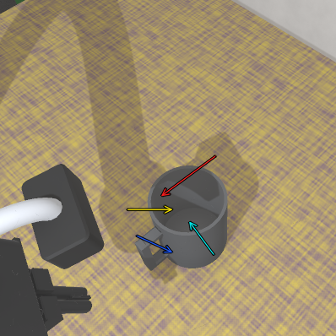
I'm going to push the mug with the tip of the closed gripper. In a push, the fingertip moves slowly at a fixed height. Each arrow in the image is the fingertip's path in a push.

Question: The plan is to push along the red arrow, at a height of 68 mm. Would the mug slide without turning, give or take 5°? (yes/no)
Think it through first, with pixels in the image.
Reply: The push goes from (215, 156) to (162, 195).
In the image, it goes mostly left.
The center of mass is at (187, 225). Projected to the push's height, it's at (185, 215).
The push's line passes above the center of mass.
Pushing left, above the center of mass, turns it counterclockwise.
Answer: no
